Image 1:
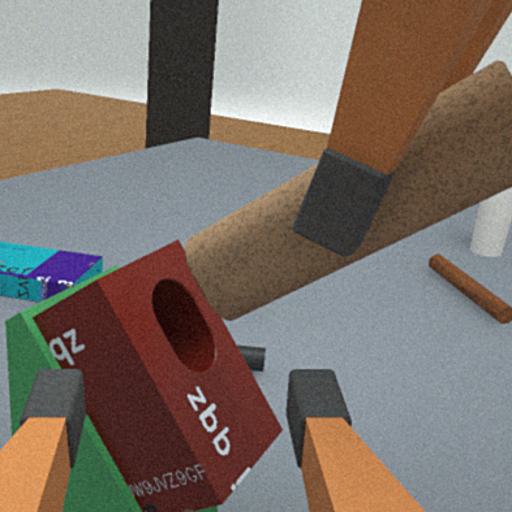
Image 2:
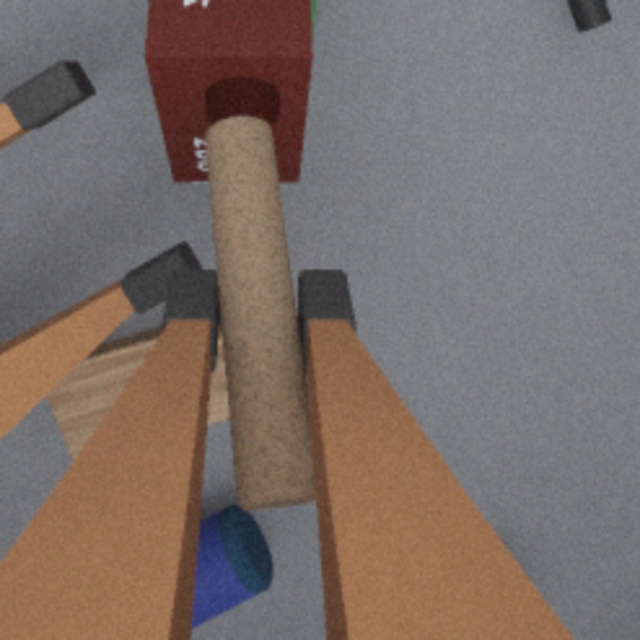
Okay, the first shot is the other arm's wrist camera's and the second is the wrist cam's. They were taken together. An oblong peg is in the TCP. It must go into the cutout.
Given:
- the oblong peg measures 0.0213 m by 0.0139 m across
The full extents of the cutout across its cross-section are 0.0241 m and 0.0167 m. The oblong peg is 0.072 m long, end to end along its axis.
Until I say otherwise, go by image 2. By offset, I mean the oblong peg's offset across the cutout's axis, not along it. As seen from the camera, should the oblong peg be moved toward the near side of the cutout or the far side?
far
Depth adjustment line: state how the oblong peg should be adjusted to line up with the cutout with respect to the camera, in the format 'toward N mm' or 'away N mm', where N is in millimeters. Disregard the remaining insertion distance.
away 7.0 mm
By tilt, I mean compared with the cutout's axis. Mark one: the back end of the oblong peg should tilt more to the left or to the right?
left
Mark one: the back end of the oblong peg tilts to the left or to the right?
right
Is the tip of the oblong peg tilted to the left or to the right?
The tip is tilted to the left.
